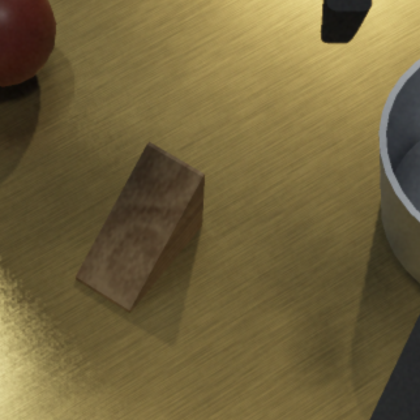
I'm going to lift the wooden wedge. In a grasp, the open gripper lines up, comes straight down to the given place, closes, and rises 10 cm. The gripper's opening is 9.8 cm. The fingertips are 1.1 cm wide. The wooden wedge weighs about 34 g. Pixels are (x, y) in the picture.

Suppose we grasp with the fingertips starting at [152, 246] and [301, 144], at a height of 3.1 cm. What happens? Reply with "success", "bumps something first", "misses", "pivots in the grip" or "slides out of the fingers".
slides out of the fingers
